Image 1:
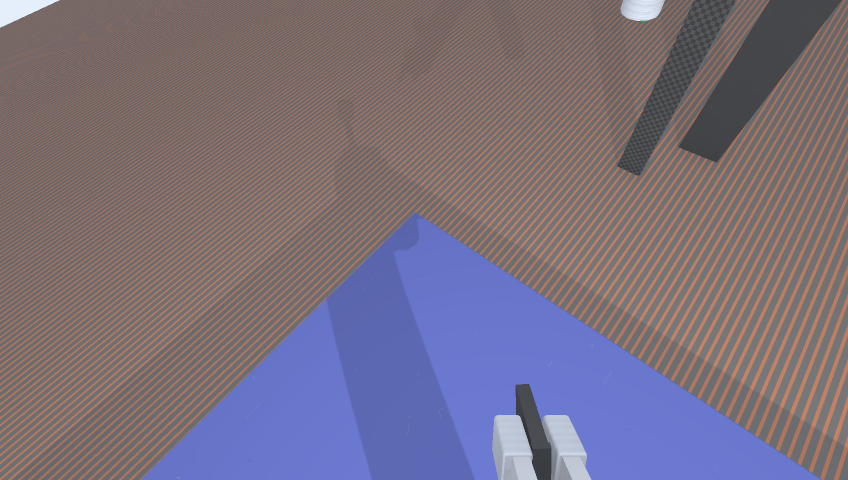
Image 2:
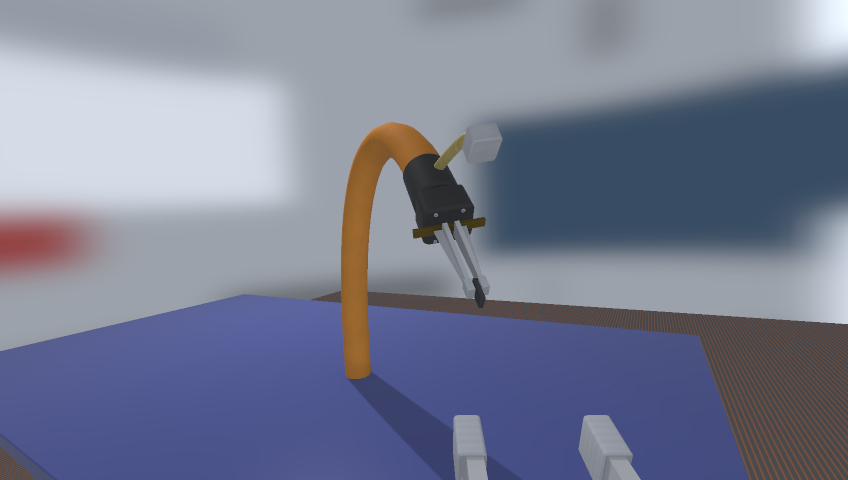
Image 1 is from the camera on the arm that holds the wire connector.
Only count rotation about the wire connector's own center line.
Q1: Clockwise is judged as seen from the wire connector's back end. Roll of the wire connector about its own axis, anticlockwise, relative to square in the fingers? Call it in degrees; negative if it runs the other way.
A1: +6
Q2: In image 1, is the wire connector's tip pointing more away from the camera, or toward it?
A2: Away
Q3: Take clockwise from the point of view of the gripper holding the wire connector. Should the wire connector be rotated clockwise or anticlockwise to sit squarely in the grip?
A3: Clockwise
